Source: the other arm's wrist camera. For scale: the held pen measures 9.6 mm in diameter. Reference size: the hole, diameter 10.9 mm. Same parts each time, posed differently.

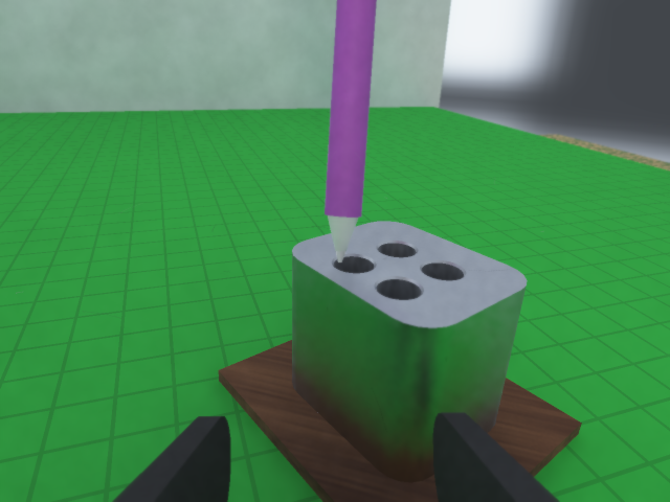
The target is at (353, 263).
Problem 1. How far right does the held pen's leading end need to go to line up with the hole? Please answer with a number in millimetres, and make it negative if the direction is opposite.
3.7
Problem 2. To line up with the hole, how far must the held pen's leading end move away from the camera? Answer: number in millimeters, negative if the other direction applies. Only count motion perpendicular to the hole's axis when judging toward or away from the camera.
3.0
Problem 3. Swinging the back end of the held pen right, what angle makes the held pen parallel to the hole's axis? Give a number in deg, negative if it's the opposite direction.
-1
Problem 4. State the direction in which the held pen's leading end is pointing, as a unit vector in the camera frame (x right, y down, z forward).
[-0.06, 0.99, 0.15]

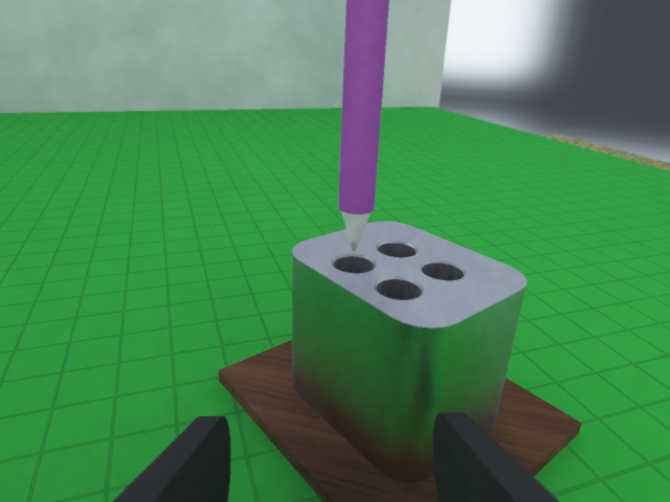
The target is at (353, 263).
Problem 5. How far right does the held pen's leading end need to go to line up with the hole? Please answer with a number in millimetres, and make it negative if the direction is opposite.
0.2
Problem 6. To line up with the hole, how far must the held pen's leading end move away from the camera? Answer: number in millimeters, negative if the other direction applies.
-4.1
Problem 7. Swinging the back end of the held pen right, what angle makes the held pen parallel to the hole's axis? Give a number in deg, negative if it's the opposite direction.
0
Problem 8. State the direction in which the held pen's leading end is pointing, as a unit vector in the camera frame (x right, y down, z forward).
[-0.03, 0.92, 0.40]

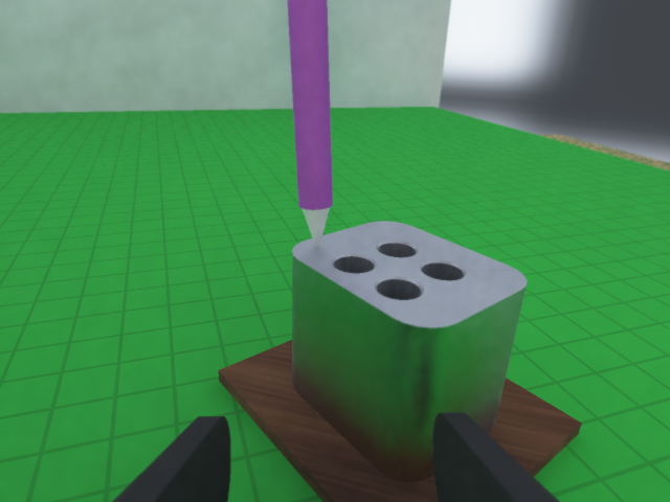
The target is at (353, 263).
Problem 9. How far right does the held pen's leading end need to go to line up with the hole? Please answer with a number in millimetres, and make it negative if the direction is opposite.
10.3
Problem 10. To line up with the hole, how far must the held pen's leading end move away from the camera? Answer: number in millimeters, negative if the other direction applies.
-9.6
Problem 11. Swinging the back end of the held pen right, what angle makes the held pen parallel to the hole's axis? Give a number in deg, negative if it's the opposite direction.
4
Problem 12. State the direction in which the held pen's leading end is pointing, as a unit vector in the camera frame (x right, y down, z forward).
[0.03, 0.93, 0.35]

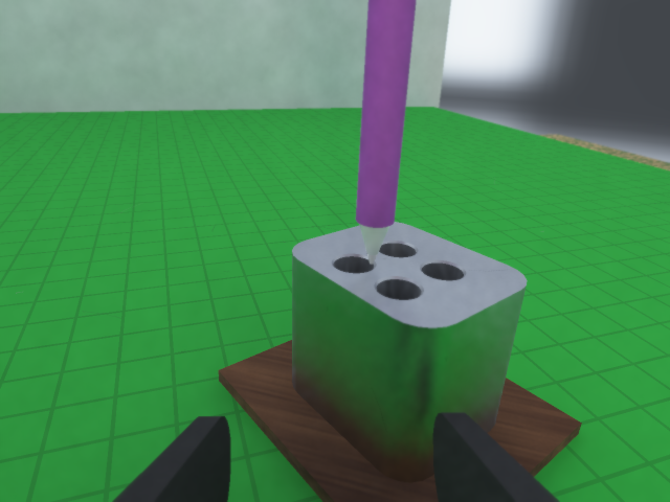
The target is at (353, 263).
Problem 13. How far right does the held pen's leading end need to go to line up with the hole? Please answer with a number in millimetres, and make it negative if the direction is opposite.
-4.6
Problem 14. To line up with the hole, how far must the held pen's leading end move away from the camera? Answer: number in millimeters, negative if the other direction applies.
3.5
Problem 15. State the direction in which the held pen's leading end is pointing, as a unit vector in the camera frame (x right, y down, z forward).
[-0.03, 0.89, 0.46]

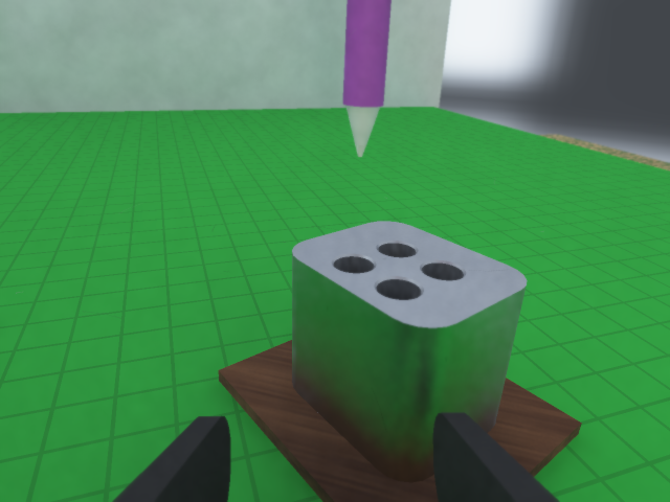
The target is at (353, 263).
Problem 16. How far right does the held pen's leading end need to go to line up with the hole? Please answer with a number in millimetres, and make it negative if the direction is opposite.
0.0
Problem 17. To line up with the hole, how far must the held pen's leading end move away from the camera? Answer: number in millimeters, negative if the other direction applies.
0.0
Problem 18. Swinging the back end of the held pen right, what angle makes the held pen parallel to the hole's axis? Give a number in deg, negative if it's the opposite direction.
0
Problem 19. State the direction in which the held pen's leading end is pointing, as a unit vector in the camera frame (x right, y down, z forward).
[-0.03, 0.92, 0.40]
